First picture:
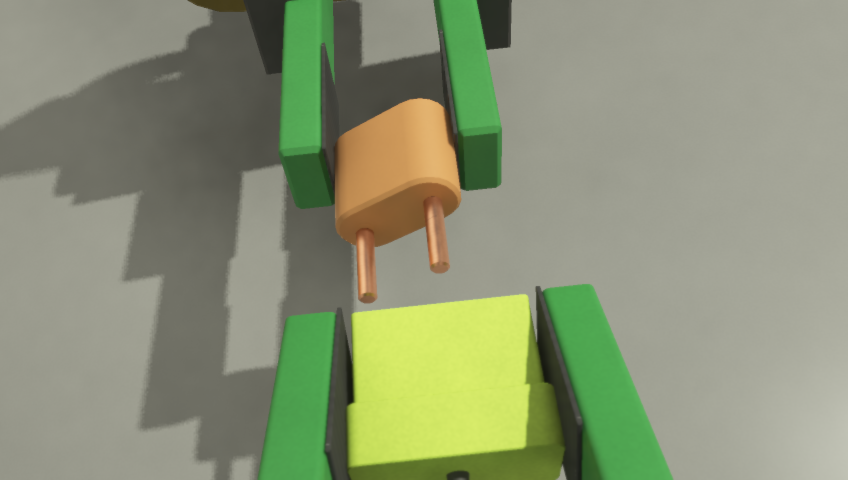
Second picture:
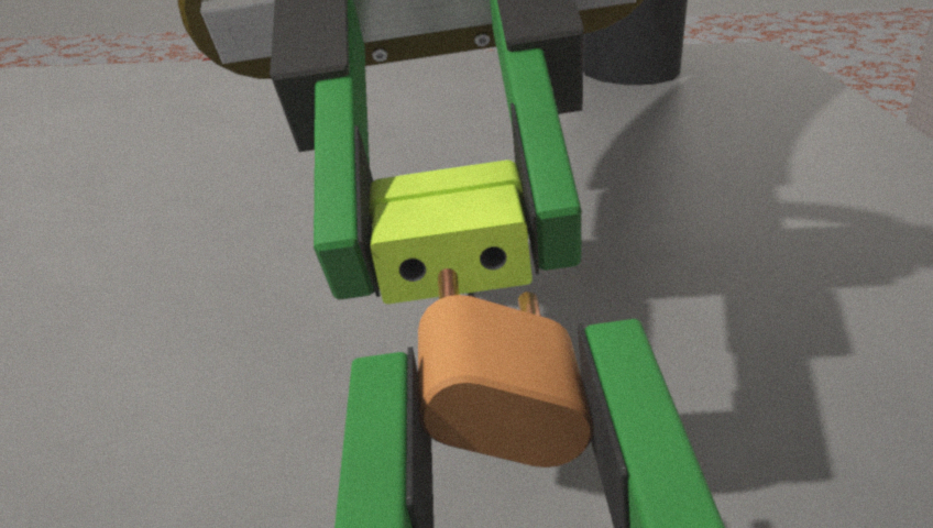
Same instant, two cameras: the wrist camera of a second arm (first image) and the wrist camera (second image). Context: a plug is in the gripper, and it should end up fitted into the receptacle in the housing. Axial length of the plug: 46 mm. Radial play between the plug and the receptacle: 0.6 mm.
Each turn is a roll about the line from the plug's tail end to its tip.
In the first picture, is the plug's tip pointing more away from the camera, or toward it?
Toward

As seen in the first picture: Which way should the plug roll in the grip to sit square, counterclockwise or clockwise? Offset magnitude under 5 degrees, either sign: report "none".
Clockwise

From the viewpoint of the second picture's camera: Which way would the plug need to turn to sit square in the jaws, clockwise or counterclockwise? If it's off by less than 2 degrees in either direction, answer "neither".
Counterclockwise
